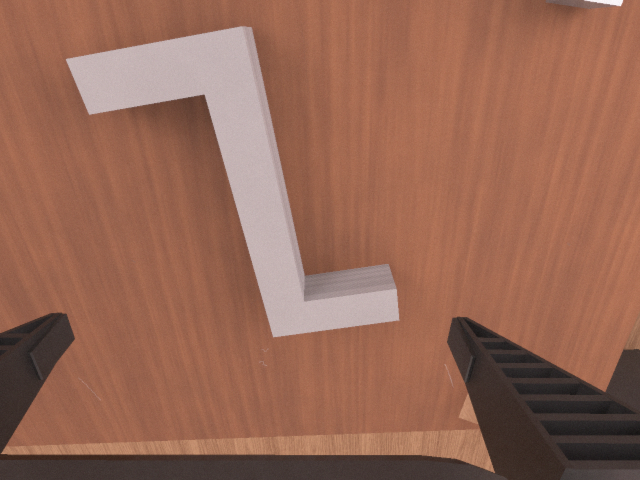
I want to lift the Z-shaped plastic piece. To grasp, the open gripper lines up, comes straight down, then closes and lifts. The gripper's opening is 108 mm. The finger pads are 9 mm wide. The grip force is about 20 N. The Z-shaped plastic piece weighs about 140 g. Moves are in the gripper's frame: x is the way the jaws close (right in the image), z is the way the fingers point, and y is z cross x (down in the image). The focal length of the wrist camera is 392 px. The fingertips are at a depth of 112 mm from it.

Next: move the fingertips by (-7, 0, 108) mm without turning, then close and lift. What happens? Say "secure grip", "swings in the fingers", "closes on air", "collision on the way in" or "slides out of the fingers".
secure grip

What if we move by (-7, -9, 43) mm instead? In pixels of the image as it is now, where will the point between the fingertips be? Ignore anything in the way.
(257, 232)

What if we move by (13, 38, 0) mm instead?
(305, 417)
